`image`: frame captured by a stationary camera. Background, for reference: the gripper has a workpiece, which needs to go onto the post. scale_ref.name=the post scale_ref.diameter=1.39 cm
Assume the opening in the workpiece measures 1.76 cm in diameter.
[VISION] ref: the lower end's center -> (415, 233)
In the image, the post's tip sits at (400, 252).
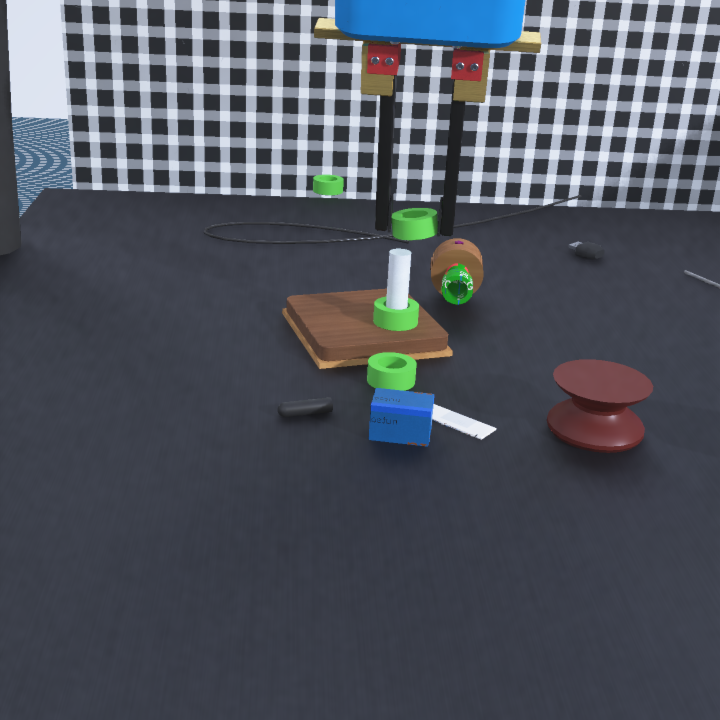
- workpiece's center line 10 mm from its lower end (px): (414, 218)
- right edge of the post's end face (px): (411, 252)
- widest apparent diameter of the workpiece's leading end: 46 px
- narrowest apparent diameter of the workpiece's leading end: 13 px
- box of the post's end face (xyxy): [389, 248, 411, 255]
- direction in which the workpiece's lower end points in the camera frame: [0.10, 0.91, 0.40]
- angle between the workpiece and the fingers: 16°
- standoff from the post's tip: 10.1 mm
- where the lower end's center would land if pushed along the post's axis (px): (414, 248)
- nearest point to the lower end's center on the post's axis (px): (401, 236)

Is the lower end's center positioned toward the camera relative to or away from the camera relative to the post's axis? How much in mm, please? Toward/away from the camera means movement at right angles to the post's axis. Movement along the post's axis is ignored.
away, 9.2 mm

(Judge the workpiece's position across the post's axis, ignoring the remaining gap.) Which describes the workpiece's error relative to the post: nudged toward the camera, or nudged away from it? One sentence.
It's nudged away from the camera.

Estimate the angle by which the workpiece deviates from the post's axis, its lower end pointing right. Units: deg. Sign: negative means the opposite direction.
8

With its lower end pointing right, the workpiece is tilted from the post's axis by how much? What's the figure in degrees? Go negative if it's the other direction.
8
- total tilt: 9°
